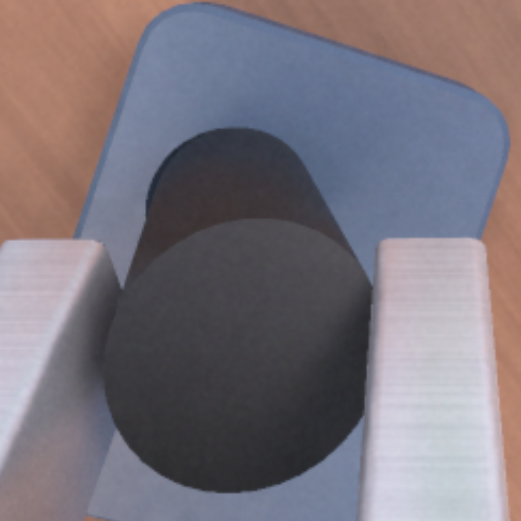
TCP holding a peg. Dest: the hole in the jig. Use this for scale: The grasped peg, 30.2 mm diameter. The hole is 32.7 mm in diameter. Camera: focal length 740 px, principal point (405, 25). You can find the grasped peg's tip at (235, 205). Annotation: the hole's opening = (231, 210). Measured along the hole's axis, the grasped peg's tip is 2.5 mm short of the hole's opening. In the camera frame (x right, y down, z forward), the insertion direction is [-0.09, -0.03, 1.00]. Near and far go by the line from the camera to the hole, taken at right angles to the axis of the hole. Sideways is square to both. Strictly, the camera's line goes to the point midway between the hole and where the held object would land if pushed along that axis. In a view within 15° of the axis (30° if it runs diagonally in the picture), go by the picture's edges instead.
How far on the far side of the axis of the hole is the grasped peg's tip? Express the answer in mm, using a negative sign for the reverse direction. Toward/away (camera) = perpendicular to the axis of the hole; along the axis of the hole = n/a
-2
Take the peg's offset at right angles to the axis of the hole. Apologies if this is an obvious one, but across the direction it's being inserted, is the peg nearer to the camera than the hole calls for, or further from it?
nearer
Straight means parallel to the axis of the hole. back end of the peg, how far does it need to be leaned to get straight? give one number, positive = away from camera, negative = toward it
+4°
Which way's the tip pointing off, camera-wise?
Away from the camera.
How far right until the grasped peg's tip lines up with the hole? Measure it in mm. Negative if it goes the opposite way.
0
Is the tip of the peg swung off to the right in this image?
No.
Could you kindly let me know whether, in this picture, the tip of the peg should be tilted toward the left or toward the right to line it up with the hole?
The tip should be tilted toward the right.
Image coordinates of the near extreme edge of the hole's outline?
(267, 135)
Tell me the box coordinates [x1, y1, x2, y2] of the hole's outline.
[145, 128, 314, 292]
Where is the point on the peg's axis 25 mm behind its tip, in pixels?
(239, 245)
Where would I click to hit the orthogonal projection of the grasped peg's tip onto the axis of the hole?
(229, 214)
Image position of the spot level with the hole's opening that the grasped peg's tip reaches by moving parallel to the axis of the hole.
(237, 201)
